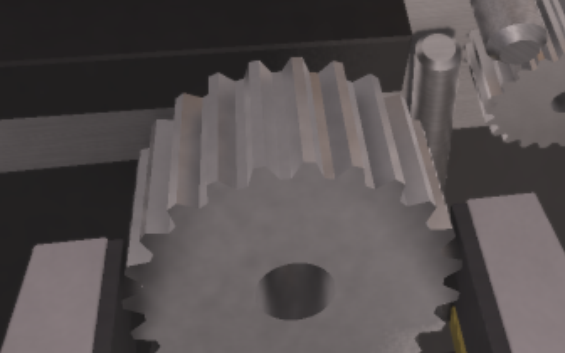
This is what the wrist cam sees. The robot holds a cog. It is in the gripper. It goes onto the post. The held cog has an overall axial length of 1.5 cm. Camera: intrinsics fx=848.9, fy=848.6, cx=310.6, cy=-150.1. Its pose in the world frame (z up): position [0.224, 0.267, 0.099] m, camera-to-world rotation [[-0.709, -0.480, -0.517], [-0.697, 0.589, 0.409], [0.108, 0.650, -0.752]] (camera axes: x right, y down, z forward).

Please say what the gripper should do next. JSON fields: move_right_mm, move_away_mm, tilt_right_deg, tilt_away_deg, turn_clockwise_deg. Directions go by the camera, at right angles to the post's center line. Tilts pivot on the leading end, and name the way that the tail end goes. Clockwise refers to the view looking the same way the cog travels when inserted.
{"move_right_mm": 29.4, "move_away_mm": -1.1, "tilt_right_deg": -3, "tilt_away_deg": 16, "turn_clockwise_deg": 0}

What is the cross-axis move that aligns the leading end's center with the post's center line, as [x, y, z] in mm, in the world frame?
[-15.8, -24.9, 0.0]

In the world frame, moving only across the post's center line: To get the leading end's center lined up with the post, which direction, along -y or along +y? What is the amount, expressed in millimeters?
24.9 mm -y

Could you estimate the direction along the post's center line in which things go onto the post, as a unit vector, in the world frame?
[0.00, 0.00, -1.00]

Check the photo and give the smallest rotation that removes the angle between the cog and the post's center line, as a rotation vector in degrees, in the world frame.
[-11, -12, 0]
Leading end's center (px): [285, 175]
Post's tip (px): [519, 52]
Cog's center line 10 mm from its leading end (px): [291, 250]
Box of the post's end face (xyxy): [499, 39, 540, 64]
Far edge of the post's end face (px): [520, 64]
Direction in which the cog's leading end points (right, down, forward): [-0.09, -0.41, 0.91]
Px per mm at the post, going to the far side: 4.9
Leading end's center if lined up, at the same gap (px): [543, 119]
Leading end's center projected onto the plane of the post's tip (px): [278, 107]
